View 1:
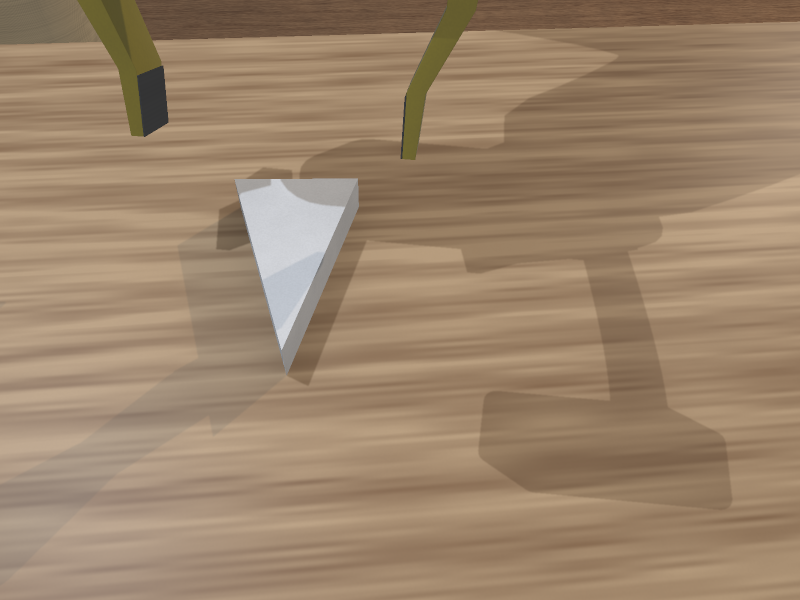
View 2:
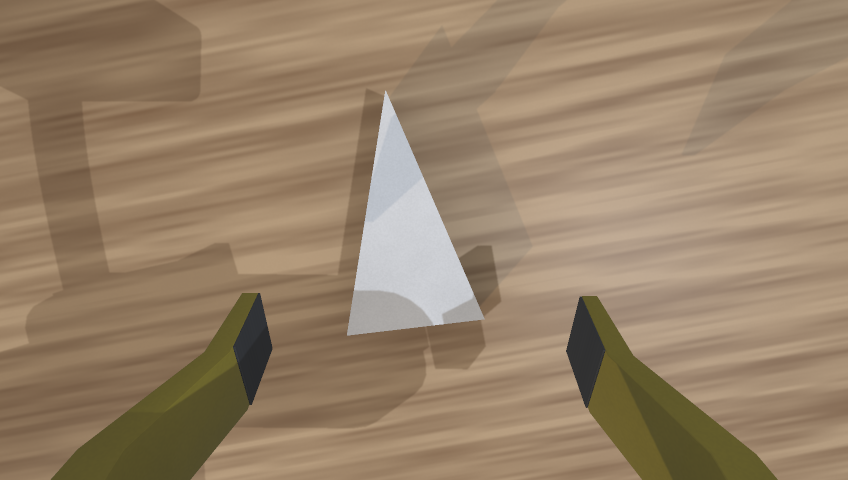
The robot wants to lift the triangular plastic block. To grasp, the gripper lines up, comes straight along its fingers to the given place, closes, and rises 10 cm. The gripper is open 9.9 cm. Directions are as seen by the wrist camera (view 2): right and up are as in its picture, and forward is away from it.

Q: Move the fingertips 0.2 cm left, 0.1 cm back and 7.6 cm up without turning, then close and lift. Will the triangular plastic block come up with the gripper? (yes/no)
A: no

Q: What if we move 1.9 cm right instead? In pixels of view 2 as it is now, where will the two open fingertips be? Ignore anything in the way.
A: [326, 321] and [631, 324]

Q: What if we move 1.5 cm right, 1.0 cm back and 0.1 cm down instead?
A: [306, 330] and [633, 333]

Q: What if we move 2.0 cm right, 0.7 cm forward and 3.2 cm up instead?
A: [332, 224] and [625, 227]

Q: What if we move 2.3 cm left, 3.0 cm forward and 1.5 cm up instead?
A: [232, 269] and [487, 272]

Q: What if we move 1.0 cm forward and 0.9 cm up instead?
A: [276, 291] and [562, 294]
